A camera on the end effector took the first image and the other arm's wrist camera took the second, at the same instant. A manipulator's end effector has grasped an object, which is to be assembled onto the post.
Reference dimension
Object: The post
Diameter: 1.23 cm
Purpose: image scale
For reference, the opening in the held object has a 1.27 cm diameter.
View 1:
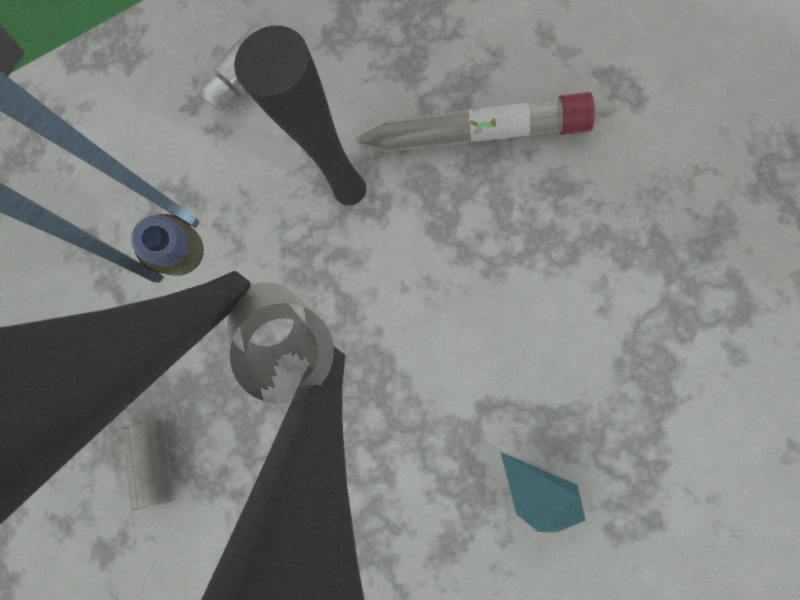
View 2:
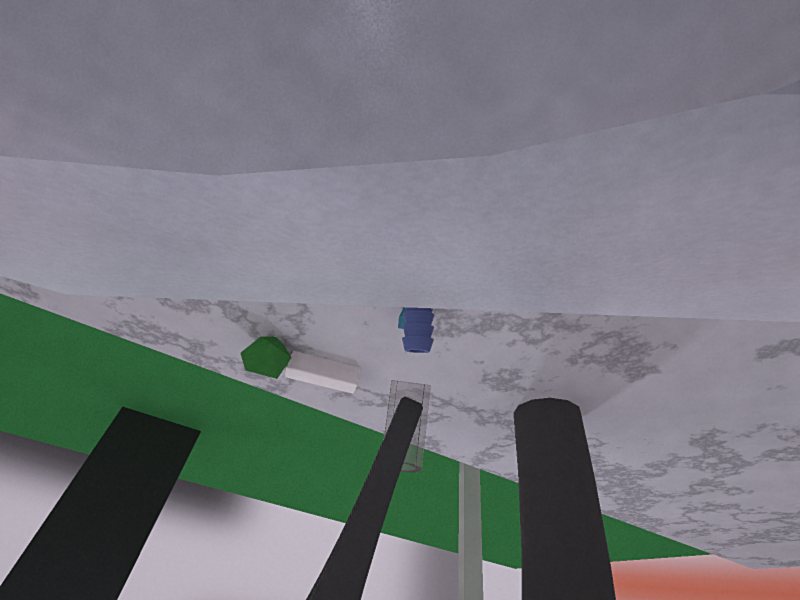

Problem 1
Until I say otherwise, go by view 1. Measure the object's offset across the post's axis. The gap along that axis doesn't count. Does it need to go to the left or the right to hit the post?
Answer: left
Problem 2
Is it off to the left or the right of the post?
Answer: right
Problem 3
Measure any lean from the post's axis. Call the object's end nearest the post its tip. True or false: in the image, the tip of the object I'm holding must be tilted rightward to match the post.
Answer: True
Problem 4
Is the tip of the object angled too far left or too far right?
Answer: Too far left
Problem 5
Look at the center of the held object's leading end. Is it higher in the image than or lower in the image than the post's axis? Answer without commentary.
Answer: Lower
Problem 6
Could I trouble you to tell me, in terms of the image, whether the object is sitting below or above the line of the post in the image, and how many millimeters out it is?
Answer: Below, 19.5 mm
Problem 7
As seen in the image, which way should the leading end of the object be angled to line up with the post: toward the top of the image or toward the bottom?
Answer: bottom
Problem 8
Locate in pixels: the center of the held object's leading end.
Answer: [266, 320]
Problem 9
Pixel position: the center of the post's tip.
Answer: [155, 238]
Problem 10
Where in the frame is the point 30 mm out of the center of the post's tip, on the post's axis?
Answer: [133, 226]
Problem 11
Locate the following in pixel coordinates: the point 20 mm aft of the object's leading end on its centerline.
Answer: [274, 336]
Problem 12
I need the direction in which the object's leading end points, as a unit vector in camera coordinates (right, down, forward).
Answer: [-0.30, -0.13, 0.95]
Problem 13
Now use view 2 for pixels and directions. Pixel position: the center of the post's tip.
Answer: [417, 351]
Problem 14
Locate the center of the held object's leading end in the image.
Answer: [411, 382]
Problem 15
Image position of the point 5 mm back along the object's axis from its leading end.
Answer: [409, 393]
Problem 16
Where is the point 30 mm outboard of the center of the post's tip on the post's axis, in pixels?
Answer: [413, 435]
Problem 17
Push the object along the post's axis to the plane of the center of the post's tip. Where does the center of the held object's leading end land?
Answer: [412, 361]
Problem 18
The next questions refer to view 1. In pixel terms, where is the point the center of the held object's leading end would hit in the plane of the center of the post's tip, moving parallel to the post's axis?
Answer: [264, 317]
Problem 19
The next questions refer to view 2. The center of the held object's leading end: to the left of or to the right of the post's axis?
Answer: Left
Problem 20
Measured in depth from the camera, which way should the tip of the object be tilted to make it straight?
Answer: Away from the camera
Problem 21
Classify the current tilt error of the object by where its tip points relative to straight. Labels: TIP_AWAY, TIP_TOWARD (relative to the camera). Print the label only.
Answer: TIP_TOWARD
